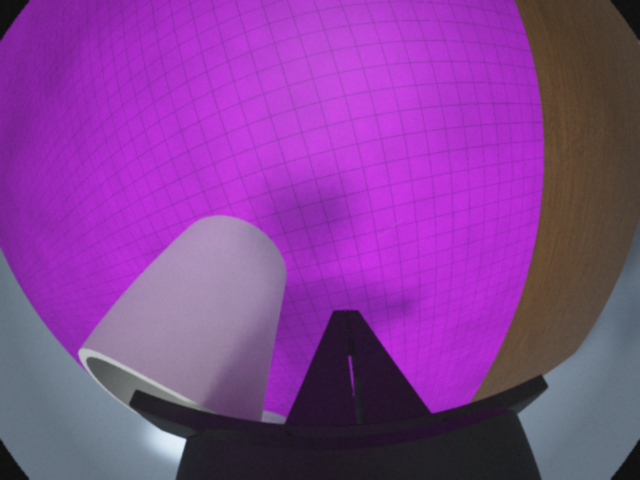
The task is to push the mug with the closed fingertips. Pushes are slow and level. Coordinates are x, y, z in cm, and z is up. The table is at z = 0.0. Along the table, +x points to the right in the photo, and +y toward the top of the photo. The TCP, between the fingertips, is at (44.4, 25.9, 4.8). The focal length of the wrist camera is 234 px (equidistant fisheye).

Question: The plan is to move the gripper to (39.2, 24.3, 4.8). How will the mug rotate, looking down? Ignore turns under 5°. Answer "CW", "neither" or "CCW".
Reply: neither

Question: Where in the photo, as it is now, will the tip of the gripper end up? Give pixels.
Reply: (222, 335)

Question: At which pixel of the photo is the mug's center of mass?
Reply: (210, 326)
